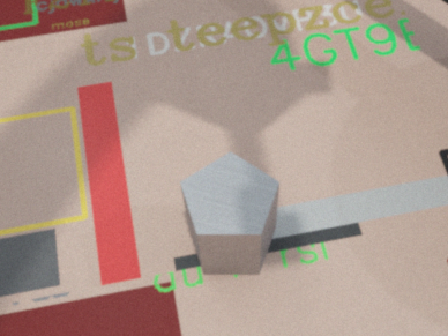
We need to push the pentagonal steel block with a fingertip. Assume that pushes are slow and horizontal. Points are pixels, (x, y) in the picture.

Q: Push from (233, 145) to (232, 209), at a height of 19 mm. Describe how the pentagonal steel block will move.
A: It slides along with almost no turn.
